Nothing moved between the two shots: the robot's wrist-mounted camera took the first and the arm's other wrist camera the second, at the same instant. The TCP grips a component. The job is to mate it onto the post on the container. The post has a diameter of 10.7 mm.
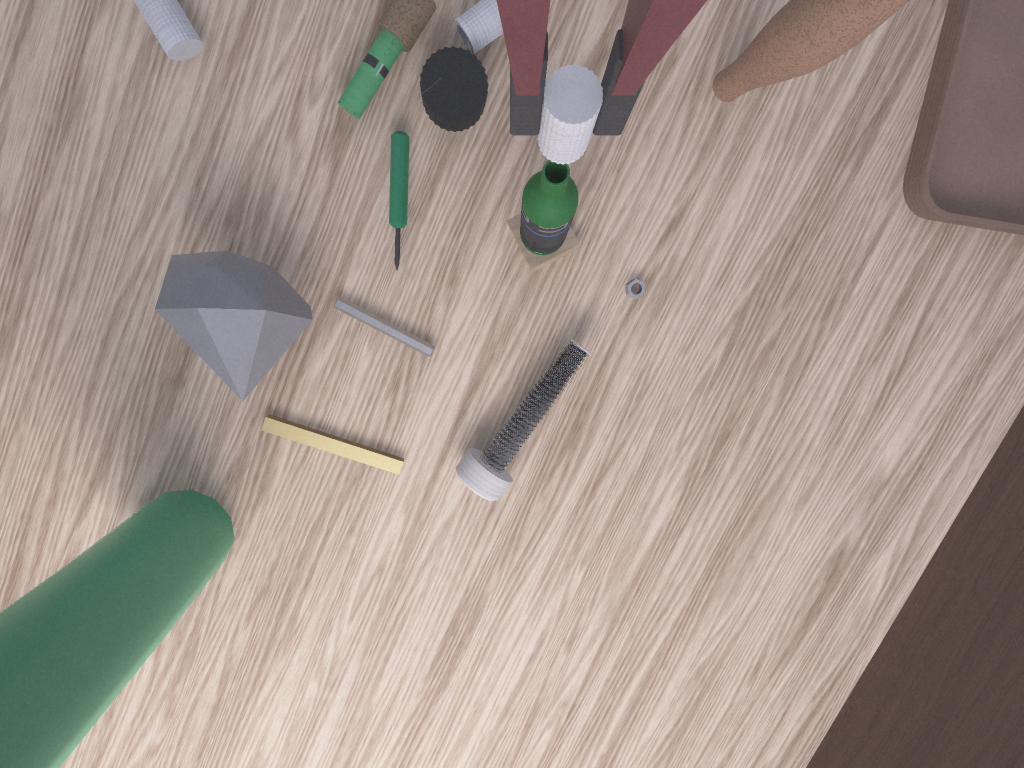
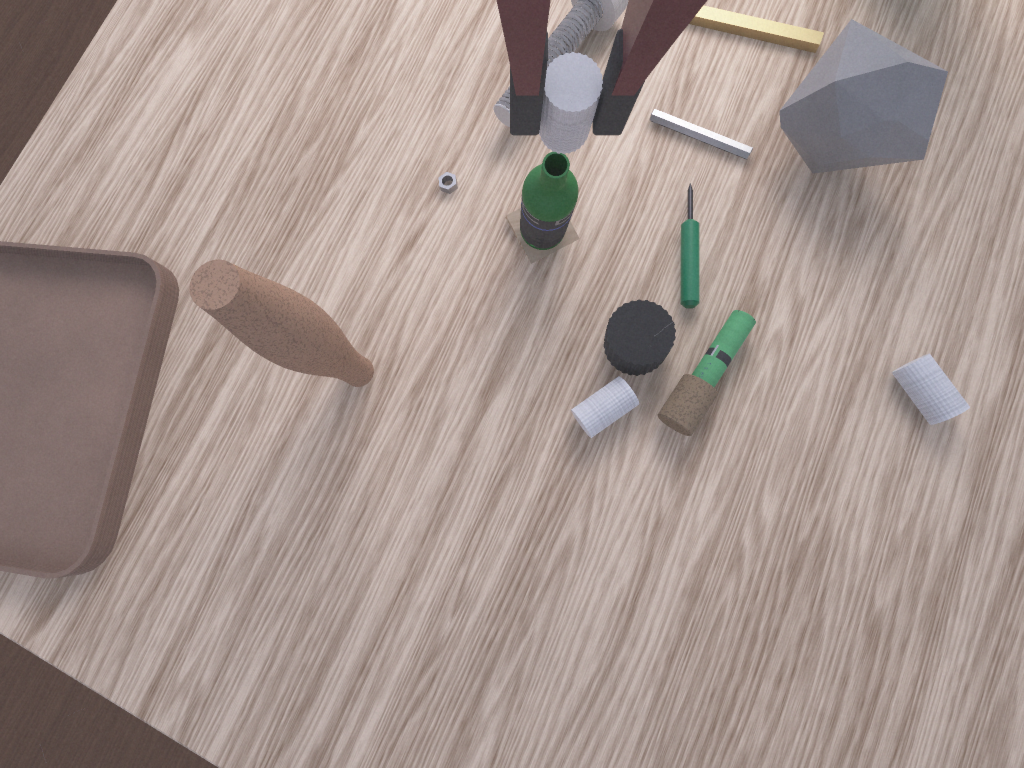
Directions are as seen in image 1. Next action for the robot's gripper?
It's lined up and straight, so slide it straight on.

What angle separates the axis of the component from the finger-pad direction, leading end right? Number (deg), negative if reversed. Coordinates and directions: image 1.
0
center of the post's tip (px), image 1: (556, 172)
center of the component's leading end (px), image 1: (563, 139)
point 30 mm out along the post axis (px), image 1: (563, 137)
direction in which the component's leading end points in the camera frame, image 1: [-0.01, 0.00, 1.00]
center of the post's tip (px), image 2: (556, 164)
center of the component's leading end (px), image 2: (563, 128)
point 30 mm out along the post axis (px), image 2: (563, 129)
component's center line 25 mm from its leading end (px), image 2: (571, 88)
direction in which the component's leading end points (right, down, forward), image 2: [0.01, 0.00, 1.00]
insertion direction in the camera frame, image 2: [0.00, 0.00, 1.00]
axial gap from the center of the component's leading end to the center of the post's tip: 30 mm
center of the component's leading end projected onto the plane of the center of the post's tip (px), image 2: (556, 163)
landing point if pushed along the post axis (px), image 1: (555, 172)
